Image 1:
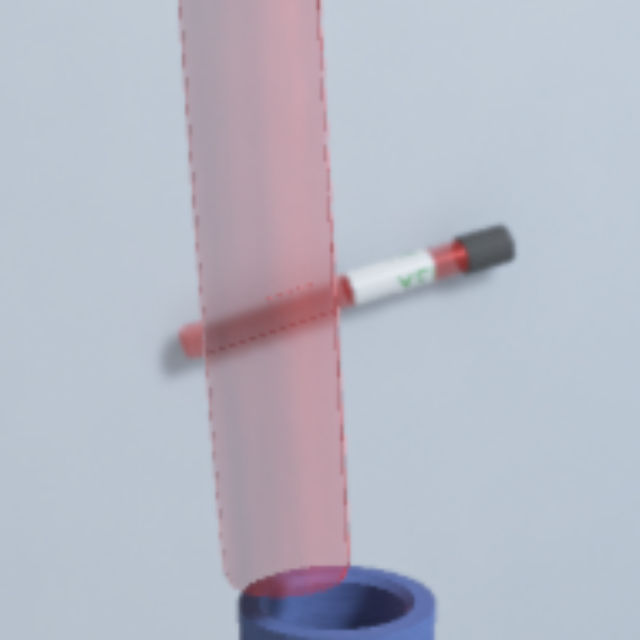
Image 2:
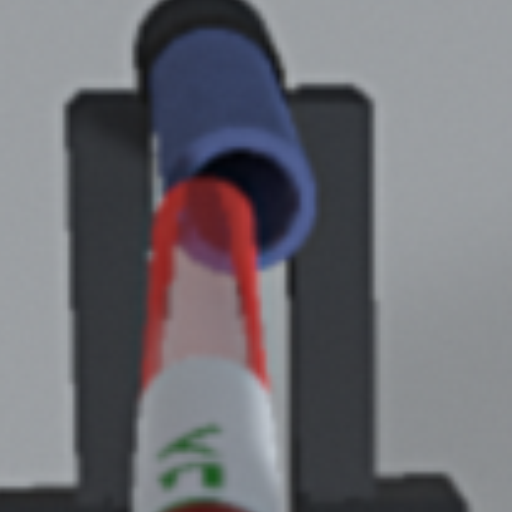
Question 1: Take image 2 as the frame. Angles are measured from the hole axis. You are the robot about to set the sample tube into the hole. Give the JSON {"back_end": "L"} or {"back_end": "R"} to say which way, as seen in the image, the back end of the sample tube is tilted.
{"back_end": "L"}
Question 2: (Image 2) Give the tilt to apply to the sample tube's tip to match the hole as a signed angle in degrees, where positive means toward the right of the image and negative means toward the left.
-3°
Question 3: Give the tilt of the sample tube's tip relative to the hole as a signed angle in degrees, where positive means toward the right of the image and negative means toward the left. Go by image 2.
+3°
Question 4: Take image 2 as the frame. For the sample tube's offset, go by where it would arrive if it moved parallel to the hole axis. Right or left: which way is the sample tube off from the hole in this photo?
It's off to the left.
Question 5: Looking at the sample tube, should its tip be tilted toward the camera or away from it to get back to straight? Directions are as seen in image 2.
toward
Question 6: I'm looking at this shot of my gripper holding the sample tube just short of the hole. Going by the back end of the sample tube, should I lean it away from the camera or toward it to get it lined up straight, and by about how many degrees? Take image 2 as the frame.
Away from the camera, 2°
